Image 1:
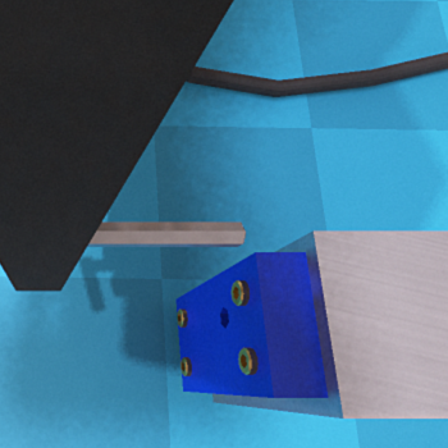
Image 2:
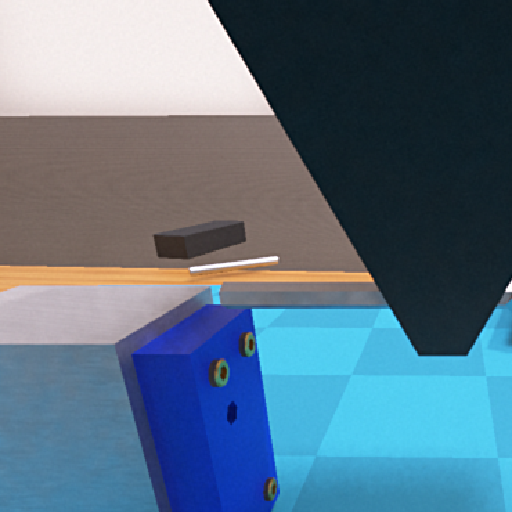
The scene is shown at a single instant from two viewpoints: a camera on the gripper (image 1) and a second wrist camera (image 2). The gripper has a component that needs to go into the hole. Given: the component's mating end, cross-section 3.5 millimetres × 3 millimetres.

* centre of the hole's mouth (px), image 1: (224, 317)
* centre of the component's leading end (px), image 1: (240, 234)
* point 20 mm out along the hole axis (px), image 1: (115, 317)
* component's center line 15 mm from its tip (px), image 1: (132, 234)
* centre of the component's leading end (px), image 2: (223, 295)
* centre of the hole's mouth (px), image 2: (232, 413)
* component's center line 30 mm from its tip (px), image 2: (457, 295)
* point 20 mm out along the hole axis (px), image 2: (355, 413)
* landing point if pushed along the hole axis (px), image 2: (177, 295)
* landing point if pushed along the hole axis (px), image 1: (283, 234)
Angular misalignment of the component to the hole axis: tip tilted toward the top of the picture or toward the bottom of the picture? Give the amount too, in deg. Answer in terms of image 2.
0.0°
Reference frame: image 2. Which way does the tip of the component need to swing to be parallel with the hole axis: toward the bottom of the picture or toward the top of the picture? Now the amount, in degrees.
0.0°
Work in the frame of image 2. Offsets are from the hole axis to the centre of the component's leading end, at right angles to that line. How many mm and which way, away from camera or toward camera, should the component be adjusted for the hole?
17.0 mm away from the camera.
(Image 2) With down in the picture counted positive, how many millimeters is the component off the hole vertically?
-16.8 mm
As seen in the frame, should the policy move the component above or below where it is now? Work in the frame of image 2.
Below
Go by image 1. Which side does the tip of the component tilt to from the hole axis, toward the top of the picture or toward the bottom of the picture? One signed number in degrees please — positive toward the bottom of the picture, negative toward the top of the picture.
0.0
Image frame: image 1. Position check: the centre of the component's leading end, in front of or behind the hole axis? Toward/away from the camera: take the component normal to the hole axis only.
in front
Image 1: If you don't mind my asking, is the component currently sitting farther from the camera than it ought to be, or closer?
closer
